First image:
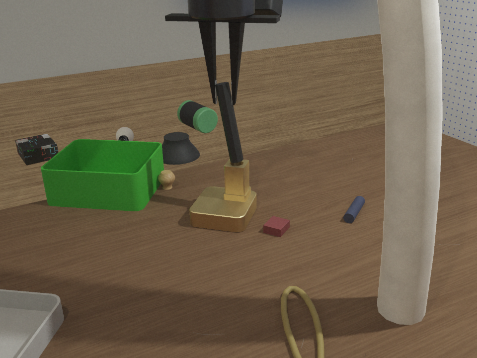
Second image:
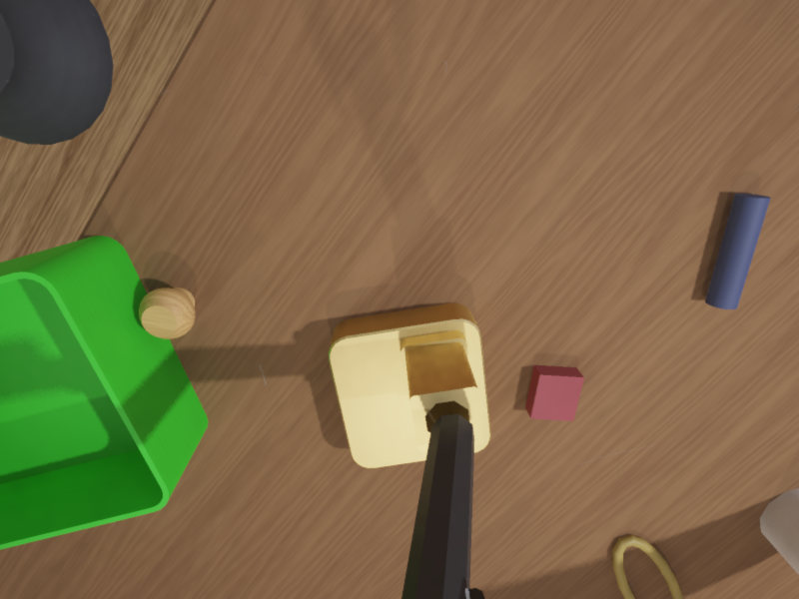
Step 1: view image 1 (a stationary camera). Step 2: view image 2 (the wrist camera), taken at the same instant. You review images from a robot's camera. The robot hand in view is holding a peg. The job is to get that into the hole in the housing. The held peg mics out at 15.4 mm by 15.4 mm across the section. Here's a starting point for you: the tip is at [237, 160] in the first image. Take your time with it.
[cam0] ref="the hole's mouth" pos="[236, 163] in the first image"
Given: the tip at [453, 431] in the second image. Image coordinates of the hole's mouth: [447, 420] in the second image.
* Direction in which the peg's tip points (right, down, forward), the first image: [0.18, 0.93, 0.32]
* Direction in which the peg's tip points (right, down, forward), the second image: [0.16, -0.33, 0.93]
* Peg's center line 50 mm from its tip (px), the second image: [442, 533]
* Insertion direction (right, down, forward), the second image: [-0.04, -0.36, 0.93]

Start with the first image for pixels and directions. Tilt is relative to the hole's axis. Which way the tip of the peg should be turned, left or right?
It should be turned to the left.

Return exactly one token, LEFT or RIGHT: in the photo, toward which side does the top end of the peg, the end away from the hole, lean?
LEFT
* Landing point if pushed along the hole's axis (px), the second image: [451, 425]
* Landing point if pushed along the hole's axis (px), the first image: [237, 163]
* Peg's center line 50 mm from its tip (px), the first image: [229, 122]

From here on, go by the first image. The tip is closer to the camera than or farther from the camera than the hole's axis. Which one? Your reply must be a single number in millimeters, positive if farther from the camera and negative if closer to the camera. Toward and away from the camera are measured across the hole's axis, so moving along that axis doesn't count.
-3

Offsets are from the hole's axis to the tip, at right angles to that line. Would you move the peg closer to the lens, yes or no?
No
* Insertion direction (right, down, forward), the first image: [0.02, 0.91, 0.42]

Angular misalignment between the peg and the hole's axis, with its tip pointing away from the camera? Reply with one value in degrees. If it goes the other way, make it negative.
-6

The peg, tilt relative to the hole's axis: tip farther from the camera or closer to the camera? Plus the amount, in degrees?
Closer, 6 degrees
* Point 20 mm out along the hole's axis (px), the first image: [236, 148]

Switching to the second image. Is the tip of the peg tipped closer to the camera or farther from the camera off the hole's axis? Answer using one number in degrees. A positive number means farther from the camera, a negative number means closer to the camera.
4

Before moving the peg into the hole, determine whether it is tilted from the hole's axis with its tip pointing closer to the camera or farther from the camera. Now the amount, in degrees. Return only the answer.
Farther, 4 degrees
